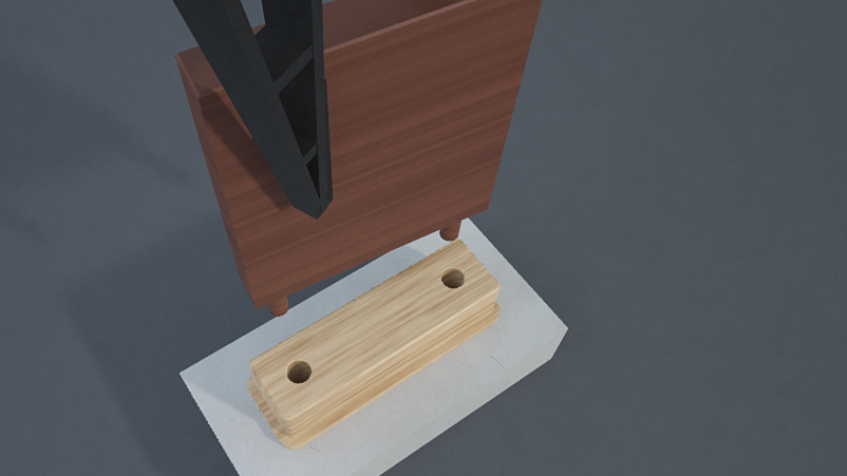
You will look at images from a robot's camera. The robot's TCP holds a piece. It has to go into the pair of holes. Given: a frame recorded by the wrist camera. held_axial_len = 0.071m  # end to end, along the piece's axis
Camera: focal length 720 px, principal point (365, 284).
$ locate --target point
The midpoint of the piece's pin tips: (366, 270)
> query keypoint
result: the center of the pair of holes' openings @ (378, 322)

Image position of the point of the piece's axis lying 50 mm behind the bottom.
(368, 115)
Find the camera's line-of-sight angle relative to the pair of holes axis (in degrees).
27°
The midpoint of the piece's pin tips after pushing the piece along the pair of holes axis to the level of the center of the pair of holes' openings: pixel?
(366, 289)
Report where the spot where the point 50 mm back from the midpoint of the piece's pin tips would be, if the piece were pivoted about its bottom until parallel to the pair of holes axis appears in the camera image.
(368, 115)
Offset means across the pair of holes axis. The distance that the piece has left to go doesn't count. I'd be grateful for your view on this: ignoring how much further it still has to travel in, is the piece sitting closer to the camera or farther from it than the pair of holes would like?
farther
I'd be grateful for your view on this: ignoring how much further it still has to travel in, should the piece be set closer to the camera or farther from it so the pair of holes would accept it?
closer
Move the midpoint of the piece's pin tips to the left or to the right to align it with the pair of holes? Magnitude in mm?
right, 3 mm
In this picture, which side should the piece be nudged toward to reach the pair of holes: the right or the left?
It should be nudged toward the right.
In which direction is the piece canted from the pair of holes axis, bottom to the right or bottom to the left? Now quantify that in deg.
0°
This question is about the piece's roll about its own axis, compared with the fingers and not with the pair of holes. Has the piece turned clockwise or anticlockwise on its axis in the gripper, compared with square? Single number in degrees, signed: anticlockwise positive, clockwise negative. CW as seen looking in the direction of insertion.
-30
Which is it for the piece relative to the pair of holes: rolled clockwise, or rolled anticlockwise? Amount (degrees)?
clockwise, 7°
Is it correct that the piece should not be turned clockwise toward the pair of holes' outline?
Yes
